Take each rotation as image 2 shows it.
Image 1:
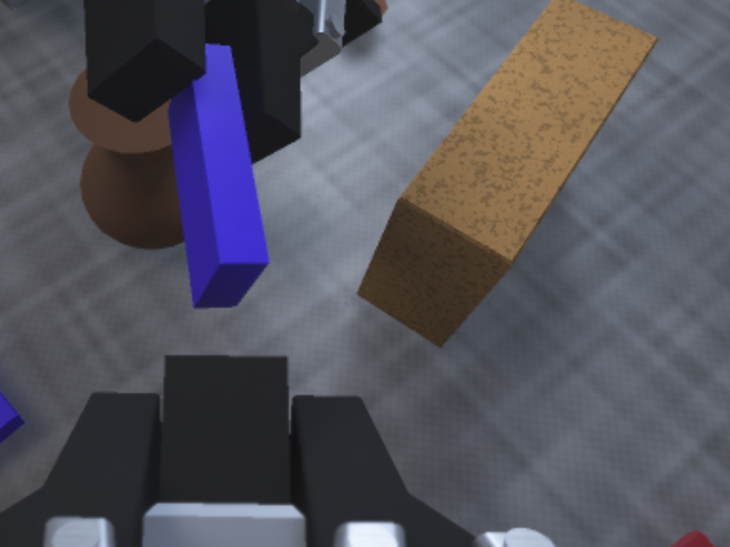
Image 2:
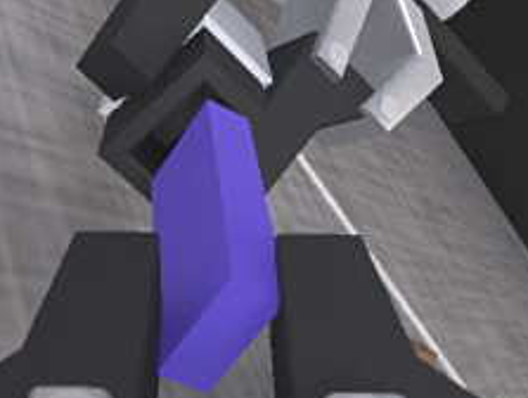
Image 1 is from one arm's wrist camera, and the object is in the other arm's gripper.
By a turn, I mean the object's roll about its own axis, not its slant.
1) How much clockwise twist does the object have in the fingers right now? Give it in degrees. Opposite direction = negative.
+31
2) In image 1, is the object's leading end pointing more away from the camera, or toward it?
Toward
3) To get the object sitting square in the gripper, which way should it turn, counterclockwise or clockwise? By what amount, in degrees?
31° counterclockwise
